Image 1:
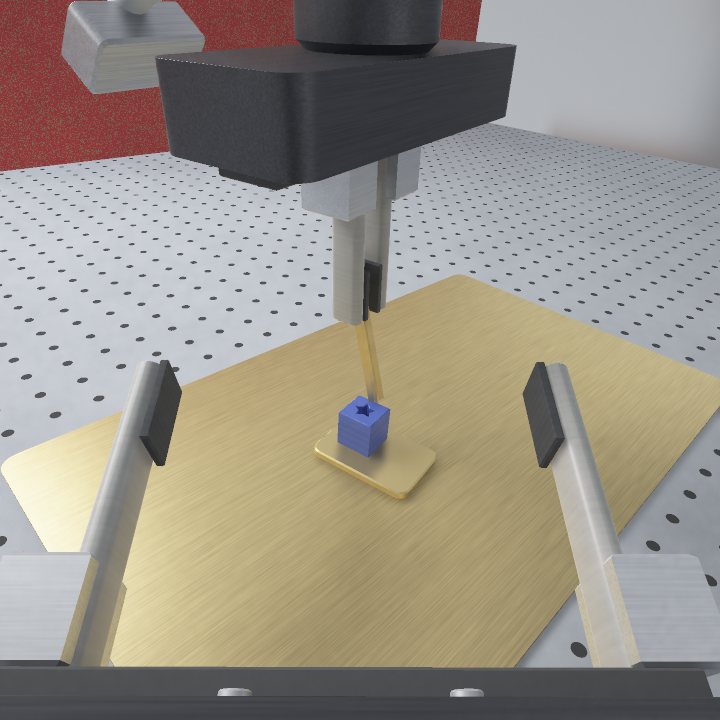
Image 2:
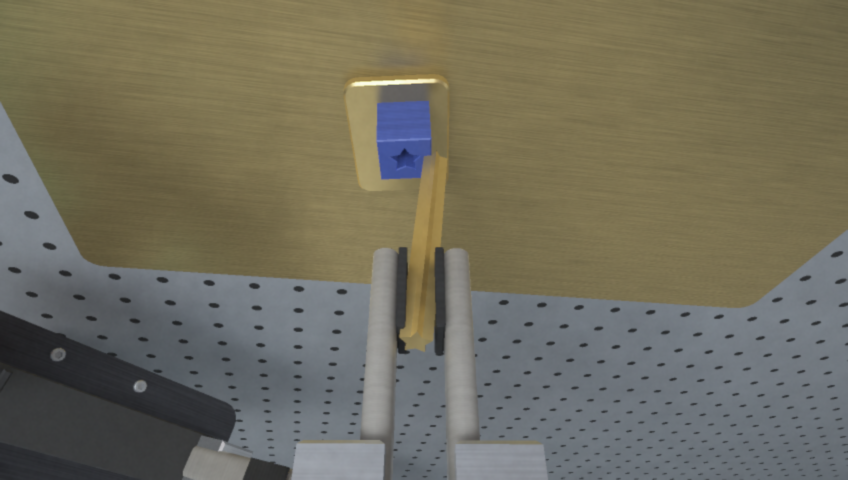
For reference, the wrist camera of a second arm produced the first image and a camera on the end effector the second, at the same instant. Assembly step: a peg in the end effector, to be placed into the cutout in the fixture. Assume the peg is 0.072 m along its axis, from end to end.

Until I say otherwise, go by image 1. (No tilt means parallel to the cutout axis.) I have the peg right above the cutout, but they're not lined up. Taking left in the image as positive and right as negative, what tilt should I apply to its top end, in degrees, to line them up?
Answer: -12.4°
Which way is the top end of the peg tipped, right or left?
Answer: It's tipped left.
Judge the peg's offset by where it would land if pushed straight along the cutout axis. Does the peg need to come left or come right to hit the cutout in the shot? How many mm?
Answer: Left, 4.6 mm
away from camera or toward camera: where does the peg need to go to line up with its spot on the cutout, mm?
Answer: toward camera, 8.4 mm
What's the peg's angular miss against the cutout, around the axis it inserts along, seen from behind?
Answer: 5.6 degrees clockwise
